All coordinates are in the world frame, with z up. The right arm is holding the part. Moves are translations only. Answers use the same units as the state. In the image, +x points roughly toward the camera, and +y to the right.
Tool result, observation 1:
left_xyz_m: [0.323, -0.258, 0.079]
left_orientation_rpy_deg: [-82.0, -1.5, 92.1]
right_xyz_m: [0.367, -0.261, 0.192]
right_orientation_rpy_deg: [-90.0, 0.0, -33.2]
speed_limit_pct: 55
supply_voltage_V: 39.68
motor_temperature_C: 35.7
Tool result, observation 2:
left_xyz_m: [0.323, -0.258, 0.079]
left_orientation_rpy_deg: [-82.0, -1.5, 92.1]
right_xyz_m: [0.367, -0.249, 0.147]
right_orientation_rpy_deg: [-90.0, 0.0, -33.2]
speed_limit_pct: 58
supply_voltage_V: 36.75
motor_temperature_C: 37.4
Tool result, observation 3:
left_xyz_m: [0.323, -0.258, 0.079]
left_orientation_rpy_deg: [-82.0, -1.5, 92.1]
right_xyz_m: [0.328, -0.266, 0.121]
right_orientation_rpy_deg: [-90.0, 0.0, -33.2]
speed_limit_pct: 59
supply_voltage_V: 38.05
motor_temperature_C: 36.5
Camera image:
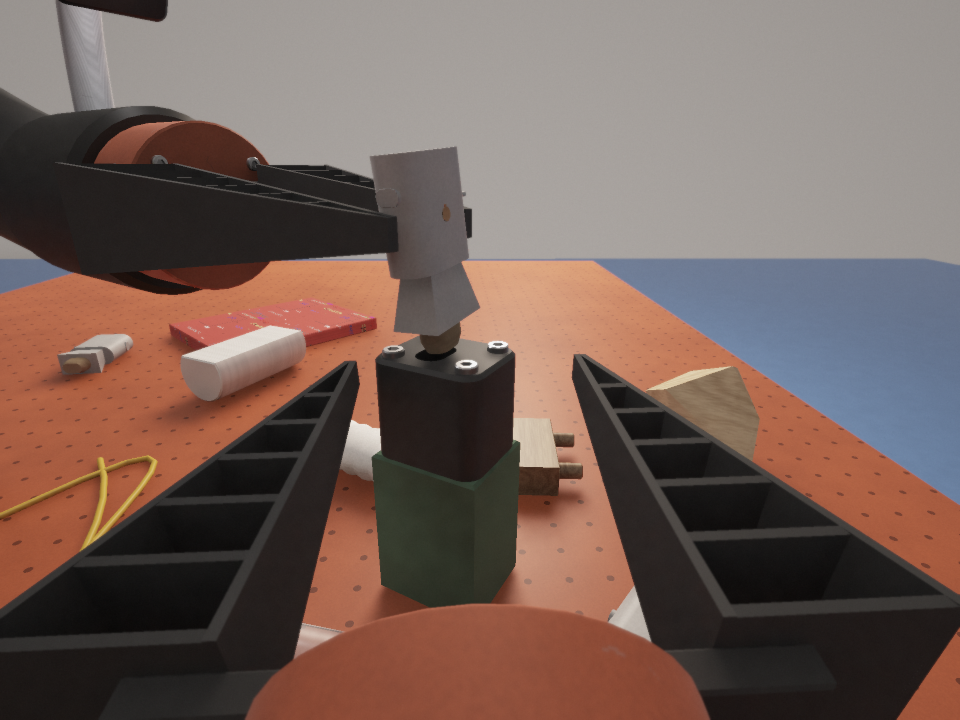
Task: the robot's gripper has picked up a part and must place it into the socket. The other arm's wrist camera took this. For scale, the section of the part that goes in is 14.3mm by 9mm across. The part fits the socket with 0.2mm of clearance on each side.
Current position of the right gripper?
[0.328, -0.266, 0.121]

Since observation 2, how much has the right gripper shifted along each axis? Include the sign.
[-0.039, -0.017, -0.026]
